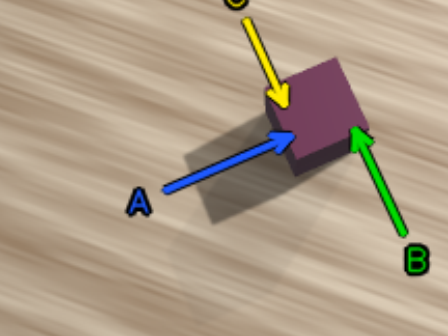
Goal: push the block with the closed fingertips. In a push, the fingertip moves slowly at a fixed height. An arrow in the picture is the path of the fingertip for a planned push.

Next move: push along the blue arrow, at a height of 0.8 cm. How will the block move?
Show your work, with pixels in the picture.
The push goes from [166, 190] to [290, 136].
In the picture, it goes mostly right.
The center of mass is at [314, 119]. Projected to the push's height, it's at [313, 125].
The push's line passes through the center of mass.
Pushing right, through the center of mass, slides it with almost no turn.
Answer: It slides along with almost no turn.
